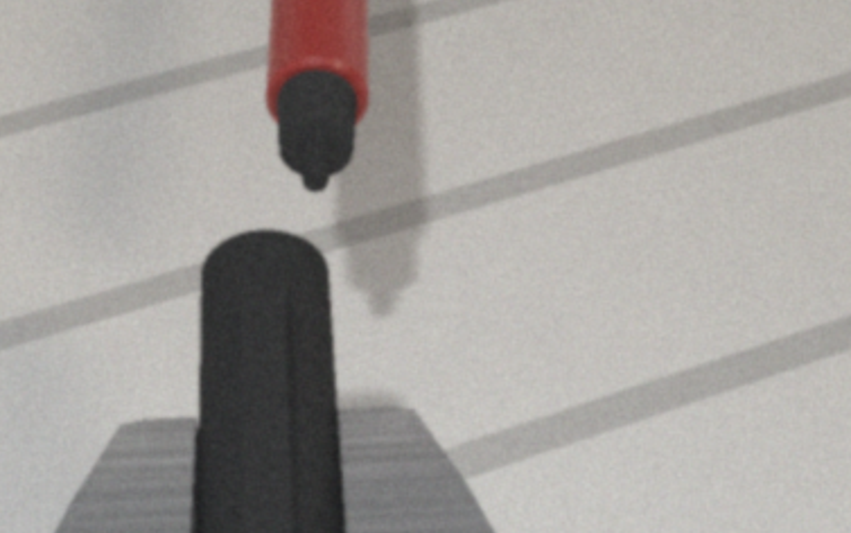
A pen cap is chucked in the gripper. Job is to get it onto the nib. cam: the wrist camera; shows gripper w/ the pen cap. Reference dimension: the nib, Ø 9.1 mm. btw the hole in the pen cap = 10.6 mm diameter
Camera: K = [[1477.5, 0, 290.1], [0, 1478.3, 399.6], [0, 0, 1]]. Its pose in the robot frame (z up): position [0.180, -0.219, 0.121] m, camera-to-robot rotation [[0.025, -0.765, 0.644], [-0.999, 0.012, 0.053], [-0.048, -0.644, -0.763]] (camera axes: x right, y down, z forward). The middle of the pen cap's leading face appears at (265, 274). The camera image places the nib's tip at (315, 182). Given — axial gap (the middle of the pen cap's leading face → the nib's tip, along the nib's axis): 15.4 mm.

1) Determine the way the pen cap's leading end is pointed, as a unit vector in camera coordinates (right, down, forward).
[-0.03, -0.76, 0.65]
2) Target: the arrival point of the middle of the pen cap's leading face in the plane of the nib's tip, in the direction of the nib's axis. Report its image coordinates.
(270, 169)
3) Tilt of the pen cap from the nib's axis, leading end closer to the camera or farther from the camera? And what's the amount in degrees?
0 degrees
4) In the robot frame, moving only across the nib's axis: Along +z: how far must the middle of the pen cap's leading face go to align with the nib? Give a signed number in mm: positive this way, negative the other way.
-2.0
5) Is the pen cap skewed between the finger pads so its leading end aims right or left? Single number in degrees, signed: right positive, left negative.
0
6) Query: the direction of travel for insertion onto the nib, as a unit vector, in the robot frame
[1.00, 0.00, 0.00]
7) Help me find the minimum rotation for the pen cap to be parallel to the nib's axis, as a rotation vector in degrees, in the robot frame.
[0, 0, -3]
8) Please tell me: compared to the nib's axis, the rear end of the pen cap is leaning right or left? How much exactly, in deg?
Right, 3 degrees
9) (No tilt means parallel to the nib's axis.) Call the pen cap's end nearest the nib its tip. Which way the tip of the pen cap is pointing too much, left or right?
It points too much to the left.
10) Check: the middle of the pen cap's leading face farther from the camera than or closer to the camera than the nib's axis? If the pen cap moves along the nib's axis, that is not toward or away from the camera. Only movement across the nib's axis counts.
Closer
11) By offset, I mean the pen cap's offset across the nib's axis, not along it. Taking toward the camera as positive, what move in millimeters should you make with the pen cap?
-1.6 mm
